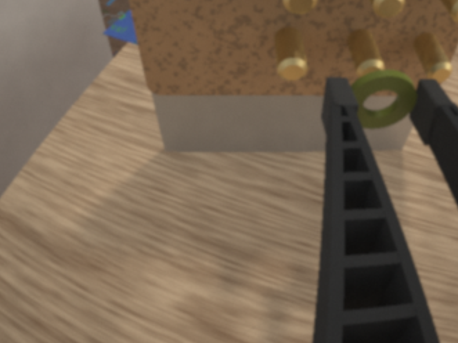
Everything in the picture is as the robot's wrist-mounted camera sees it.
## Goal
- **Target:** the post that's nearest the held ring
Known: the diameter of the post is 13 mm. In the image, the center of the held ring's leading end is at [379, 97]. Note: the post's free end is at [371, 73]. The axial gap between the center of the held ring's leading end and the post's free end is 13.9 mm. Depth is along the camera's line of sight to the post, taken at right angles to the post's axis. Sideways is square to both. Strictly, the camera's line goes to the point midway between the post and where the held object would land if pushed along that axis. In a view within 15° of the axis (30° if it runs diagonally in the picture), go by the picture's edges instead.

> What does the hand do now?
It's lined up and straight, so push it straight on.
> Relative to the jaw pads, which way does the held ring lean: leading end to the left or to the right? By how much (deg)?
Can't tell exactly from this view: somewhere between 25° left and 10° right. A closer look or another angle would help.
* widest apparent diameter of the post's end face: 20 px
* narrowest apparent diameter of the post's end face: 14 px
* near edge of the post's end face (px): [369, 66]
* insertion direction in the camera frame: [0.00, -0.73, 0.68]
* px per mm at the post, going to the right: 2.3
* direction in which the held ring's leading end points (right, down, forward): [0.00, -0.73, 0.69]
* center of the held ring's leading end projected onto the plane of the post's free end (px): [371, 74]
